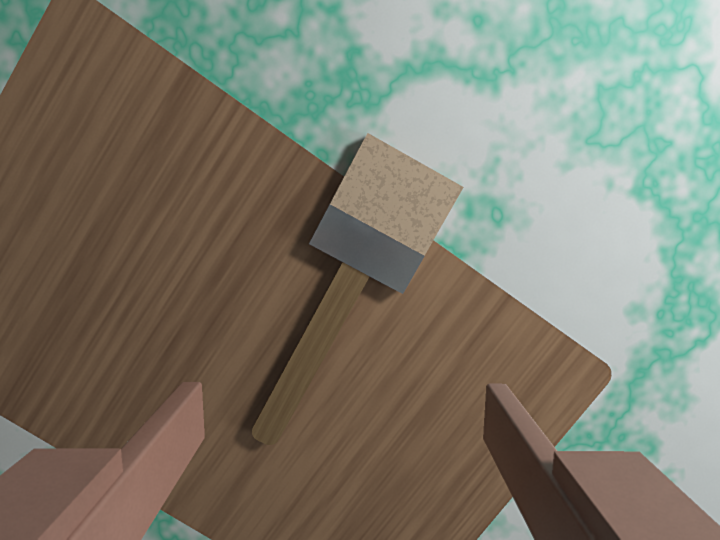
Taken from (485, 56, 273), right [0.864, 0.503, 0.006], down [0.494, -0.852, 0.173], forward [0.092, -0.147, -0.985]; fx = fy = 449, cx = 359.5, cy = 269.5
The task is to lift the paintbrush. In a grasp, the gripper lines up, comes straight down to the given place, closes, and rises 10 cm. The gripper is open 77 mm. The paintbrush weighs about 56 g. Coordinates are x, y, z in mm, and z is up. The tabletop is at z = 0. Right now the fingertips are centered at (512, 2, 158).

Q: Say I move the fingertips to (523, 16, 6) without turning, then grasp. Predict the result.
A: It's held firmly, and lifts cleanly.

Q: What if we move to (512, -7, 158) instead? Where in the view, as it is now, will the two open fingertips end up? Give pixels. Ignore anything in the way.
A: (188, 437) and (466, 438)

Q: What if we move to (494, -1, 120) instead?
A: (192, 344) and (408, 345)
